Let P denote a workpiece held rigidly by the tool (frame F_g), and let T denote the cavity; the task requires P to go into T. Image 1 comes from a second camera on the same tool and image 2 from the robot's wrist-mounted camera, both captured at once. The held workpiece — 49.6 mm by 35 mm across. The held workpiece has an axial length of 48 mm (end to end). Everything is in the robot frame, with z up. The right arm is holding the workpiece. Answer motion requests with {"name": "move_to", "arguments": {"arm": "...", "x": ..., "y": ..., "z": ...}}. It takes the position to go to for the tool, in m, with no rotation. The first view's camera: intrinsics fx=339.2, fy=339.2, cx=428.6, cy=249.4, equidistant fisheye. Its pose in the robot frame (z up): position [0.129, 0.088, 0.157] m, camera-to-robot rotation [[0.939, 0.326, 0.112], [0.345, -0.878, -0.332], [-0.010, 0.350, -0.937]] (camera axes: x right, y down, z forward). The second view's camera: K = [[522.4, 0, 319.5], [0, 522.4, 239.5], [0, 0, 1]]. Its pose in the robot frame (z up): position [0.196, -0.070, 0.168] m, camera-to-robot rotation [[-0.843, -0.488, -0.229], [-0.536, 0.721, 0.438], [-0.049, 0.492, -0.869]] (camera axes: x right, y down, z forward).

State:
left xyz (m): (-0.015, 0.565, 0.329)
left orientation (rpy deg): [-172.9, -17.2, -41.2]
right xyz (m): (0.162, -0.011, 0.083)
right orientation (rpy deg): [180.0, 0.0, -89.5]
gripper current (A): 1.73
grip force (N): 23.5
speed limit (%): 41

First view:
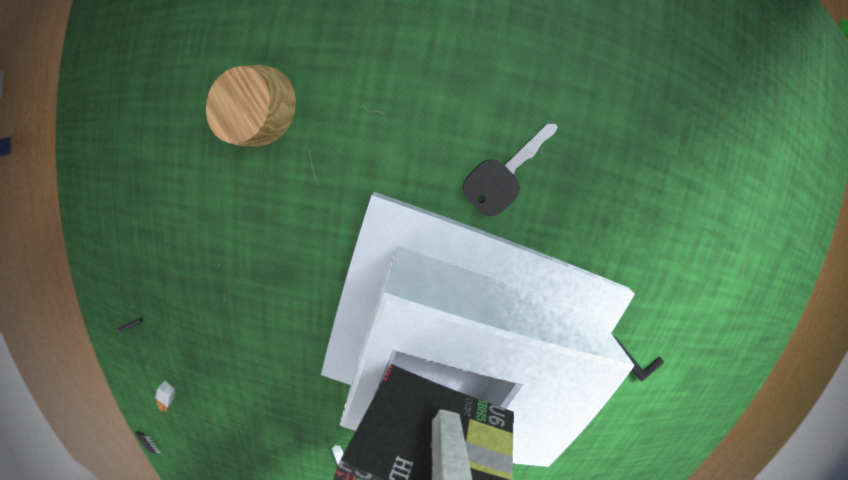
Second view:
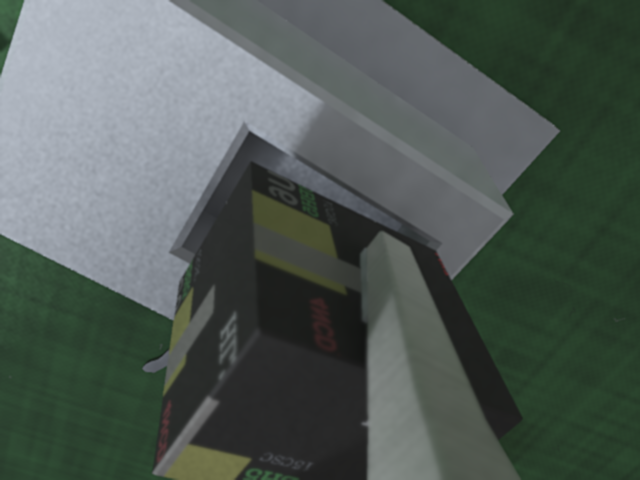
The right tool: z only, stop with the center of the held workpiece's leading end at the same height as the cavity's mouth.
{"name": "move_to", "arguments": {"arm": "right", "x": 0.162, "y": -0.011, "z": 0.075}}
